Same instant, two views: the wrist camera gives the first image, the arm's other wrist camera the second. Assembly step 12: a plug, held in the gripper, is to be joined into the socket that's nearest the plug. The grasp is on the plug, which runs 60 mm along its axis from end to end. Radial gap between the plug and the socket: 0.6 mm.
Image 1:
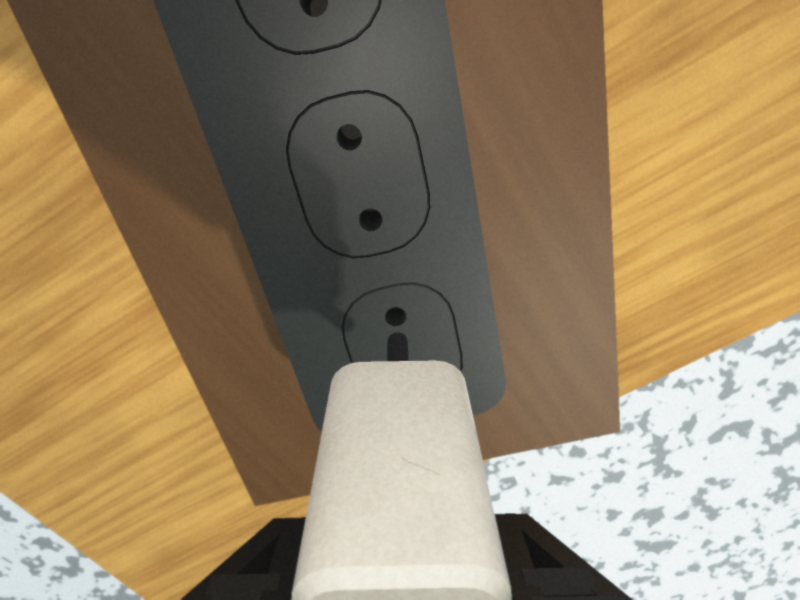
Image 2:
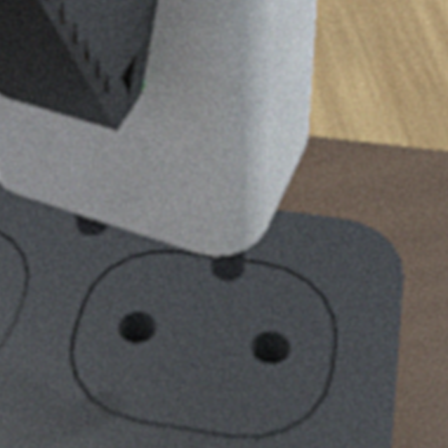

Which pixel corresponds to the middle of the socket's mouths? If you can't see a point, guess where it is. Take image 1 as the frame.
(403, 347)
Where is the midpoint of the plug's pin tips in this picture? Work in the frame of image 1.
(398, 376)
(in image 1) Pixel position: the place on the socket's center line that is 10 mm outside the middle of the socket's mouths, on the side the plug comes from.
(405, 368)
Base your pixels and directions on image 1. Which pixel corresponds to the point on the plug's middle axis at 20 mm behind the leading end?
(399, 437)
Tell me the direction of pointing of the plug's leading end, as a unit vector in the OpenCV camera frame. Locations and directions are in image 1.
[-0.01, -0.45, 0.89]
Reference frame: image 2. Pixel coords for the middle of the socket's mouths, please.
(203, 337)
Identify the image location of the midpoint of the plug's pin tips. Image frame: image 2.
(158, 247)
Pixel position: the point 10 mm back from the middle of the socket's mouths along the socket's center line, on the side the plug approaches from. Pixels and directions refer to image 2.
(201, 293)
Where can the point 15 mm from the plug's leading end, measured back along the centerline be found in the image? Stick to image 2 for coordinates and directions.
(152, 169)
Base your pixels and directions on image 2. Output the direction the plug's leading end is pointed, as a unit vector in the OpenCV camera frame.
[0.06, 0.71, 0.71]
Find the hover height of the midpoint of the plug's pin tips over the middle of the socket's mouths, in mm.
20.3
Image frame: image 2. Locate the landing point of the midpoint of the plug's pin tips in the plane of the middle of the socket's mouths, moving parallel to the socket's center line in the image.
(166, 339)
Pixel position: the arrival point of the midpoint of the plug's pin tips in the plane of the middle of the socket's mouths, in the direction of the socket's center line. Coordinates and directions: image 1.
(395, 332)
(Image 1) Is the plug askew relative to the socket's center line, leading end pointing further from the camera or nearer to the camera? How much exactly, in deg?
1 deg nearer
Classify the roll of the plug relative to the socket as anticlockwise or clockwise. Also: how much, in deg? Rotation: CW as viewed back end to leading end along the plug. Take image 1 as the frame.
12 deg clockwise
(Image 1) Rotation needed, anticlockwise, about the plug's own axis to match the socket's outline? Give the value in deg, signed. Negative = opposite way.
12
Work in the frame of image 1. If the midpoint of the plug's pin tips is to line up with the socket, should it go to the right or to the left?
right
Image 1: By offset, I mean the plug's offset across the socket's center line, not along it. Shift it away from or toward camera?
Away
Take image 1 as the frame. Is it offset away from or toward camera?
Toward
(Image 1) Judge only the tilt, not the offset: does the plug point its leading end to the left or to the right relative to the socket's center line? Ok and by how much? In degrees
2 deg right
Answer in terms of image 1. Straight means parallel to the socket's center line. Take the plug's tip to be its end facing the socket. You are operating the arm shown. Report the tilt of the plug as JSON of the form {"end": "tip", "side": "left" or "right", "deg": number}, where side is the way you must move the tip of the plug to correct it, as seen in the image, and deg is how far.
{"end": "tip", "side": "left", "deg": 2}
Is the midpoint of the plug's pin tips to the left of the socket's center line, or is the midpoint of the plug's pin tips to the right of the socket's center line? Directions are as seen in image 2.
left
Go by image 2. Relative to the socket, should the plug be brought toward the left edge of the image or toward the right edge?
It should be brought toward the right edge.
